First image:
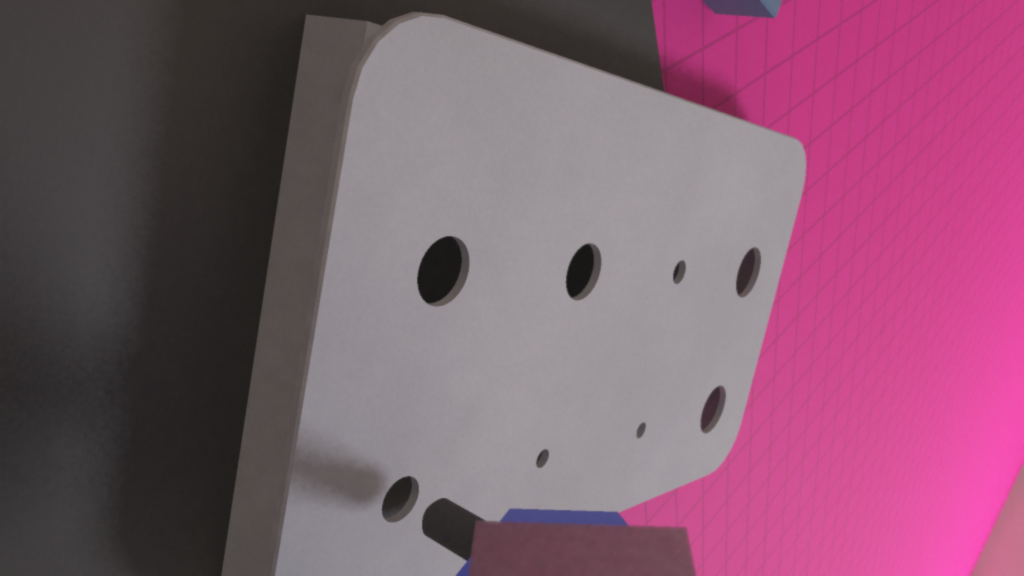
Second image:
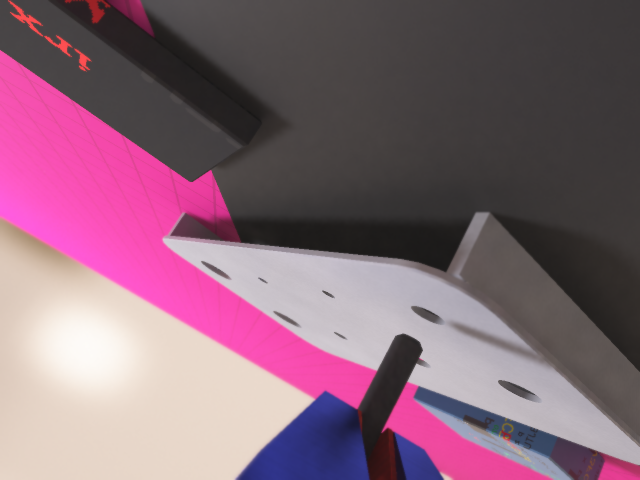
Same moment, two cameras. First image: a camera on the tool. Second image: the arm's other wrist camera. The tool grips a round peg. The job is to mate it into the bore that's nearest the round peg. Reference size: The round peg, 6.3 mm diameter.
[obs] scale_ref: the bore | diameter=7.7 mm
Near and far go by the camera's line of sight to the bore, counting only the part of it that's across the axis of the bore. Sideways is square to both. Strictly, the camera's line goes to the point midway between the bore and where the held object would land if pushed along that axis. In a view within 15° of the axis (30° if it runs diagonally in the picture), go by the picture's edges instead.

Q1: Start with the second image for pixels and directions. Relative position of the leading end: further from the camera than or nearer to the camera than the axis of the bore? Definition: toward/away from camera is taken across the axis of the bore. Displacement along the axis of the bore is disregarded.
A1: Further
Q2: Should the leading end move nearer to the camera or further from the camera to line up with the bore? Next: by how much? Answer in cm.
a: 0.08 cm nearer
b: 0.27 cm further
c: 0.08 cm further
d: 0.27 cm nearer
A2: a
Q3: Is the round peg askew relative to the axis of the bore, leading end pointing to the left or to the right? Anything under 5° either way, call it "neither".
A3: neither
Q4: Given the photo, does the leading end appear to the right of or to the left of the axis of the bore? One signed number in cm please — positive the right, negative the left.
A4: -0.09
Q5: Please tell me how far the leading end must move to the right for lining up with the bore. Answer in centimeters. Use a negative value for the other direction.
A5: +0.09
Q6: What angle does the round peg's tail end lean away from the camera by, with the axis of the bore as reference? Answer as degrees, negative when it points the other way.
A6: +1
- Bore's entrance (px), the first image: (400, 499)
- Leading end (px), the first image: (431, 514)
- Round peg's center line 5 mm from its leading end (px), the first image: (455, 528)
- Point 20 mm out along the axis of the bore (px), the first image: (495, 558)
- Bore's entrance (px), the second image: (428, 315)
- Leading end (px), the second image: (411, 338)
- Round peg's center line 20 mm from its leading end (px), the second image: (365, 427)
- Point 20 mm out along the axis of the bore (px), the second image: (384, 403)
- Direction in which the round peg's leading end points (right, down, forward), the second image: [0.49, -0.83, 0.25]
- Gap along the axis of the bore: 0.58 cm
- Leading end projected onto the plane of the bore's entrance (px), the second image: (423, 314)
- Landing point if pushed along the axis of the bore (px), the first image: (406, 498)
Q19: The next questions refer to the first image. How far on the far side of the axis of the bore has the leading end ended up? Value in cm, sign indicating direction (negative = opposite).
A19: +0.11
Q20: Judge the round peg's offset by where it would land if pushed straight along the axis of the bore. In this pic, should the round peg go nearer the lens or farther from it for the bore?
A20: Nearer
